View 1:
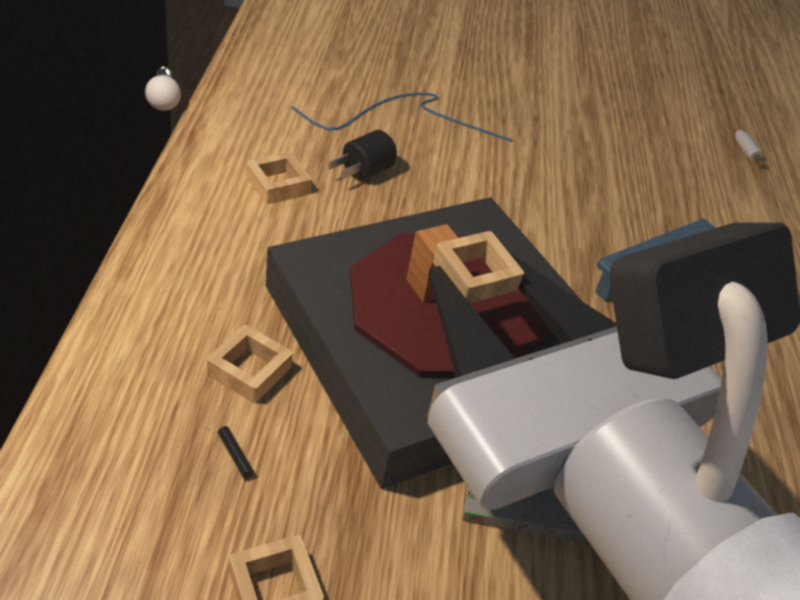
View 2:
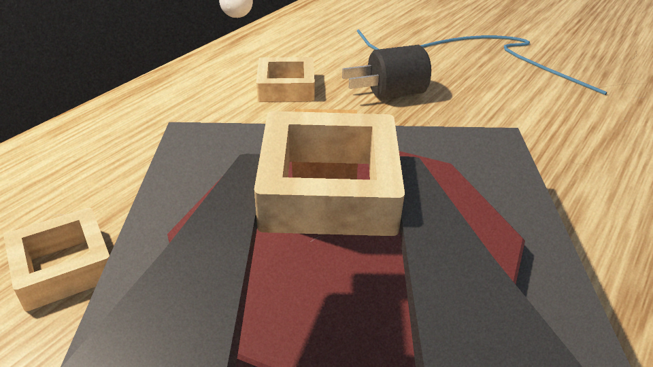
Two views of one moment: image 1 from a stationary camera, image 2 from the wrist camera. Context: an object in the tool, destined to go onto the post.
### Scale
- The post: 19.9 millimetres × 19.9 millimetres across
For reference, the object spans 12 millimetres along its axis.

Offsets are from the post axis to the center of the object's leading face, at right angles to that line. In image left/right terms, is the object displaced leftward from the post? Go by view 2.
No
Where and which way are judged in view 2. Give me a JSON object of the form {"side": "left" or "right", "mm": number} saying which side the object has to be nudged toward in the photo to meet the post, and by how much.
{"side": "left", "mm": 1.2}
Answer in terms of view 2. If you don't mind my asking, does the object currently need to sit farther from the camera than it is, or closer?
farther
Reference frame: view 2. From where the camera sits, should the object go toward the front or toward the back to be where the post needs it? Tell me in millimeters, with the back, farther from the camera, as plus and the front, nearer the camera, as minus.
+33.4 mm
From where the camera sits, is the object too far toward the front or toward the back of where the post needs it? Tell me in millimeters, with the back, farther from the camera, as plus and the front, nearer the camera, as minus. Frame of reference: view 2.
-33.4 mm
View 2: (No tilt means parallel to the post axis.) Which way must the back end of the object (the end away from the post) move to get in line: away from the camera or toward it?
Away from the camera
